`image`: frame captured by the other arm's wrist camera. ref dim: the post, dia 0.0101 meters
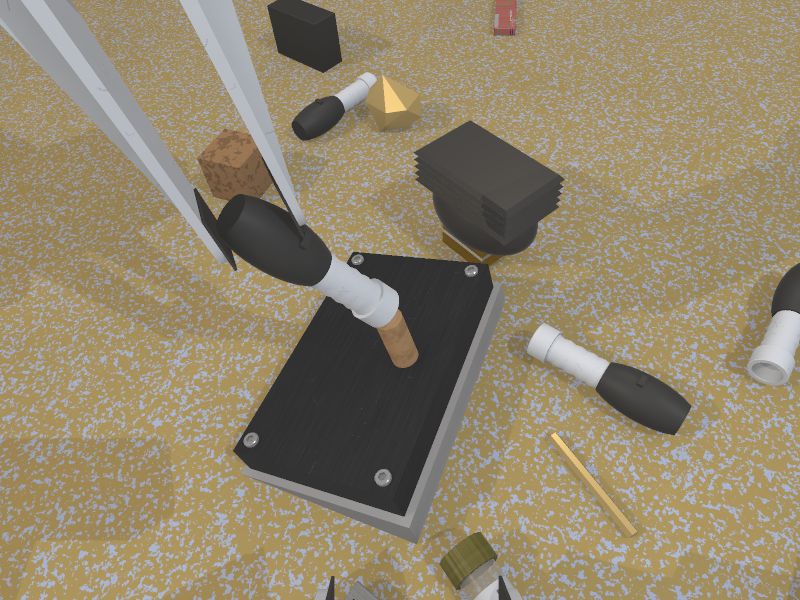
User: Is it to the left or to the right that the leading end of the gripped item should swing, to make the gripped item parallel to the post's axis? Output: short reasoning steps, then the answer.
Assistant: Leading end at (383, 308)
50 mm back along its center line: (267, 236)
If it were straight, that would be at (331, 192)
The difference has a component of 77.2 px to the left
At about 3.56 px/mm, that's 77.2 / 3.56 = 21.7 mm
Its tail end leans asin(21.7 / 50) = 26° that way, so its leading end points to the right
=> Left
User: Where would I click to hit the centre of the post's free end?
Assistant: (386, 314)
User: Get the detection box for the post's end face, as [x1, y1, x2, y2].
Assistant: [377, 307, 395, 322]
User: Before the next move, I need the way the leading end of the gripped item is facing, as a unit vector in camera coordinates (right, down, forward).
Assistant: [0.63, 0.42, 0.65]
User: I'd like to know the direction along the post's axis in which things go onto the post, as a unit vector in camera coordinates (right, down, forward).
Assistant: [0.26, 0.66, 0.70]
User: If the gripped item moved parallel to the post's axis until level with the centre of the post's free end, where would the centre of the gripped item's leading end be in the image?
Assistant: (386, 314)
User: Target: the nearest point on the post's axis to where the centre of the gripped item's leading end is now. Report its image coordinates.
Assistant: (383, 308)
